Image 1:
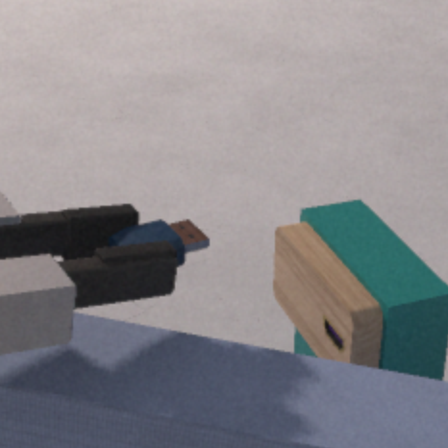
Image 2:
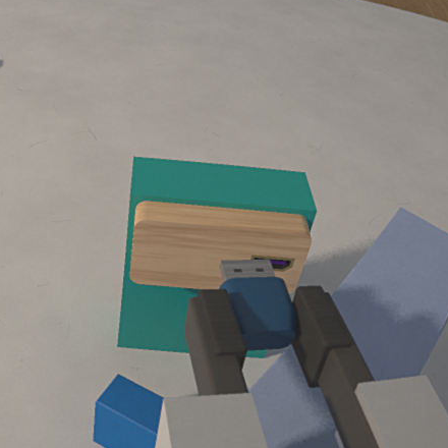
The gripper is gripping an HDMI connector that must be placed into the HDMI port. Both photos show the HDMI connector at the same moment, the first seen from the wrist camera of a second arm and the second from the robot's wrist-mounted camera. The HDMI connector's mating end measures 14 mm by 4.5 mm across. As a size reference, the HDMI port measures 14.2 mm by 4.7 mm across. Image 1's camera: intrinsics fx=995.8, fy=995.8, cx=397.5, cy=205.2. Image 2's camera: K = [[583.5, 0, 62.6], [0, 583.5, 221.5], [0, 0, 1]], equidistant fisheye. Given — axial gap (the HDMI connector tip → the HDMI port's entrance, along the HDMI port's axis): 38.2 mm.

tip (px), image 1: (199, 234)
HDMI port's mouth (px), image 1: (333, 335)
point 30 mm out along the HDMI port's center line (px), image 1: (246, 355)
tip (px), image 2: (243, 265)
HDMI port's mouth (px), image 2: (271, 263)
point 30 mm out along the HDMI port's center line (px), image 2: (281, 326)
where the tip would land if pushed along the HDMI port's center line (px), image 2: (232, 183)
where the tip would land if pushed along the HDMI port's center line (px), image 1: (313, 215)
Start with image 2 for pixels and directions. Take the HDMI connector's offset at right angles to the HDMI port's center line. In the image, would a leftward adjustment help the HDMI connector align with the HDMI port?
No
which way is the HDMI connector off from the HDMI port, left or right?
left
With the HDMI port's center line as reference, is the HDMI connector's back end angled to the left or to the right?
right
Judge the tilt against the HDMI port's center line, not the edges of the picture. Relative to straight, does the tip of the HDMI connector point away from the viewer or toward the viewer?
toward
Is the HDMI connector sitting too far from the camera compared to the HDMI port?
No
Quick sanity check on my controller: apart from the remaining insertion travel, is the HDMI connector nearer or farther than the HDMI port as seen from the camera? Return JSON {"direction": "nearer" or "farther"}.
{"direction": "nearer"}
